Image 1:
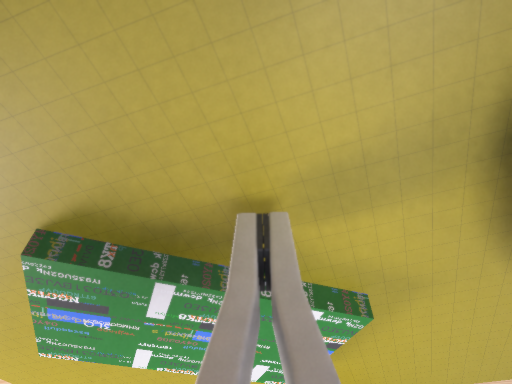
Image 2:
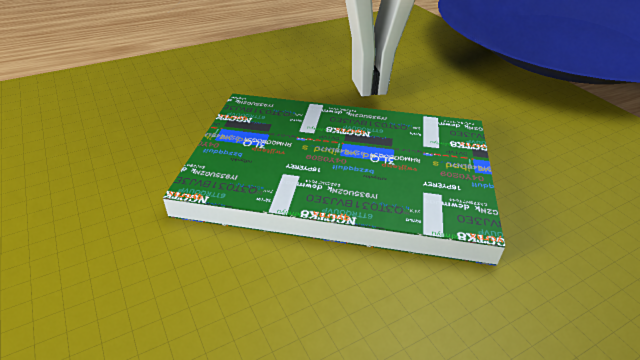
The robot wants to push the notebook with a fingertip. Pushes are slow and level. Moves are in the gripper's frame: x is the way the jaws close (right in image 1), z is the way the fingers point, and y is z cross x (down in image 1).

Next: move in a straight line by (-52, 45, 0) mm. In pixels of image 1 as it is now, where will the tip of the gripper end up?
(151, 304)

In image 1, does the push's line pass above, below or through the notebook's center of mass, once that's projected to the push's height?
Above it

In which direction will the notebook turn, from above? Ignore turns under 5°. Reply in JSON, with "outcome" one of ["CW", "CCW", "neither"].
{"outcome": "CCW"}

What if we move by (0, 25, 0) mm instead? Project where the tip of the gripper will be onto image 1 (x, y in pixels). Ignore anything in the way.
(265, 275)

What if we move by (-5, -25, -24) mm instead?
(241, 244)

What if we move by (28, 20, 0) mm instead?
(337, 265)

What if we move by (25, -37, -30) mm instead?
(379, 228)
